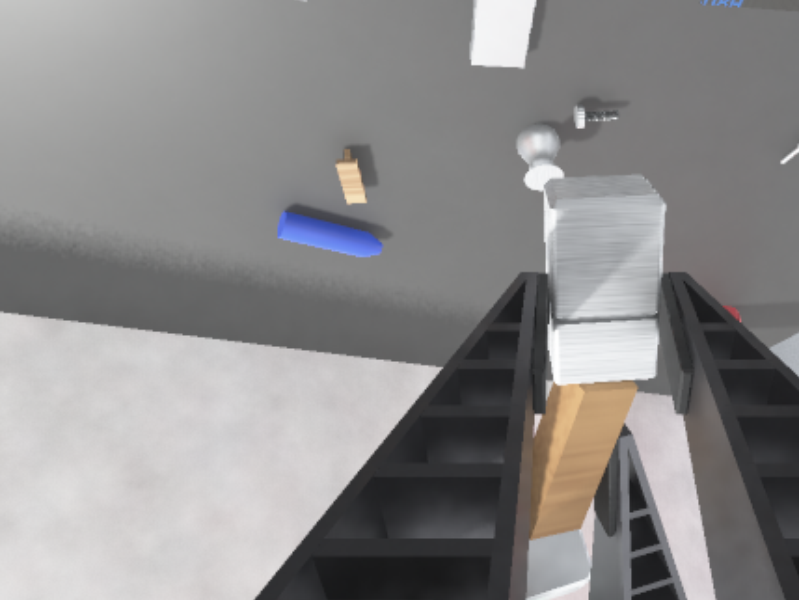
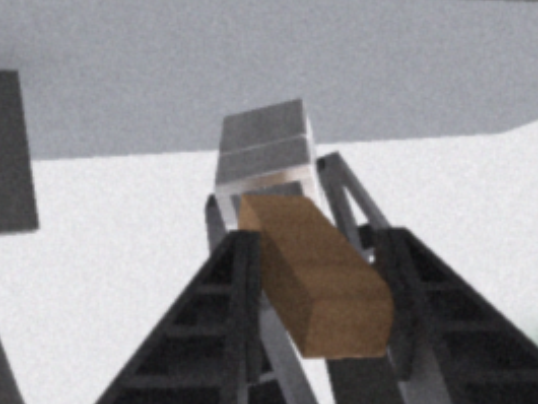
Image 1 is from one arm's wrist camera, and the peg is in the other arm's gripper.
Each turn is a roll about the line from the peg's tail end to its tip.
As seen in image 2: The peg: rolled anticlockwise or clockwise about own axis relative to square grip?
clockwise
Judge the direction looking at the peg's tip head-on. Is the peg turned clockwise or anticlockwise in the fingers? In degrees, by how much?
anticlockwise, 10.3°
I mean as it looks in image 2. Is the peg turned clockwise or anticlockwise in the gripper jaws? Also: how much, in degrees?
clockwise, 10.3°
